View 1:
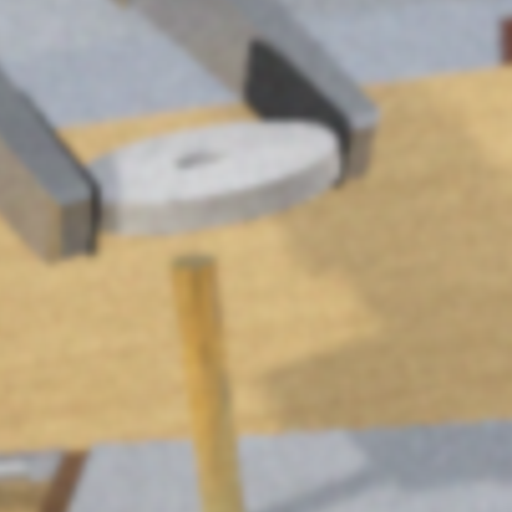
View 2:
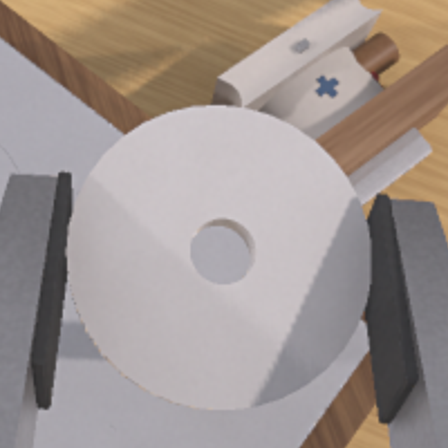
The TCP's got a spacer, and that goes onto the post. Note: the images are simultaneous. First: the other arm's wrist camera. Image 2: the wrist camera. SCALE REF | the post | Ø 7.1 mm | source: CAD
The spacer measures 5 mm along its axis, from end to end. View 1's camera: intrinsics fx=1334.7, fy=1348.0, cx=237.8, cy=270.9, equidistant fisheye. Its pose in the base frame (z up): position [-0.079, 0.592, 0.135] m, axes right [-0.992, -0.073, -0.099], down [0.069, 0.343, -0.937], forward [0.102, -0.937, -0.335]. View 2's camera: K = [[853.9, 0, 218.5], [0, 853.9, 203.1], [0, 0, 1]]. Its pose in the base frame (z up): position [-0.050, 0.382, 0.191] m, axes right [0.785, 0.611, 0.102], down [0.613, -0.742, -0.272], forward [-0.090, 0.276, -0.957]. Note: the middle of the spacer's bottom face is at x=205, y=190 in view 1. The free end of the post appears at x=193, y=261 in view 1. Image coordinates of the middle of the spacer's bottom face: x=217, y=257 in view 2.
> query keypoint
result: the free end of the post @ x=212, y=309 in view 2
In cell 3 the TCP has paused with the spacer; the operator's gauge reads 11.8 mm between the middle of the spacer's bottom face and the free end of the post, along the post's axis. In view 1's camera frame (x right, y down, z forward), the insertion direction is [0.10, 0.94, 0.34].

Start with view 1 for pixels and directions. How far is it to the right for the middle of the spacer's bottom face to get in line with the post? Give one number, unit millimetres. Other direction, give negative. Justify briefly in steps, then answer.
Bottom at x=205, y=190, post at x=193, y=261
Gap along the axis ≈ 11.8 mm
Pushed straight on, it lands at x=214, y=267
Its miss has a component of 19.6 px to the right
Scale that way ≈ 6.73 px/mm
Offset = 19.6 / 6.73 = 2.9 mm
=> -2.9
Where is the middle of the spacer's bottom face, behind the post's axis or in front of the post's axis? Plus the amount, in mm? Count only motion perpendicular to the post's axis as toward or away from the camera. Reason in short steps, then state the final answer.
Bottom at x=205, y=190, post at x=193, y=261
Gap along the axis ≈ 11.8 mm
Pushed straight on, it lands at x=214, y=267
Its miss has a component of 9.1 px toward the viewer
Scale that way ≈ 2.23 px/mm
Offset = 9.1 / 2.23 = 4.1 mm
=> in front, 4.1 mm
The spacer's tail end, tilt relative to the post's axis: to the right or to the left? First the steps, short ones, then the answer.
Bottom at x=205, y=190
10 mm back along its center line: x=194, y=122
If it were straight, that would be at x=198, y=122
The difference has a component of 4.0 px to the left
At about 7.03 px/mm, that's 4.0 / 7.03 = 0.6 mm
Its tail end leans asin(0.6 / 10) = 3° that way, so its bottom points to the right
=> left
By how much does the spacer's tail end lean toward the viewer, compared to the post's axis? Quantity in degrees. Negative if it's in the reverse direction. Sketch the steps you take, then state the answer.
If it were straight, the spacer would be seen about 74° from end-on
It's seen about 75° from end-on
Its tail end leans 75 - 74 = 1° away from the viewer, so its bottom points toward the viewer
=> -1
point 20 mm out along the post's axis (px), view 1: x=178, y=130
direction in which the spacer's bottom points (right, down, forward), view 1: [0.16, 0.93, 0.33]
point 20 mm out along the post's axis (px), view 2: x=228, y=283
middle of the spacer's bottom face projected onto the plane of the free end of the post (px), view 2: x=209, y=274
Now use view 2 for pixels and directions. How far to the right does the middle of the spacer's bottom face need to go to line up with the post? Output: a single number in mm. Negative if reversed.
0.5
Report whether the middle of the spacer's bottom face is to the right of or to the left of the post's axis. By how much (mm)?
left, 0.5 mm
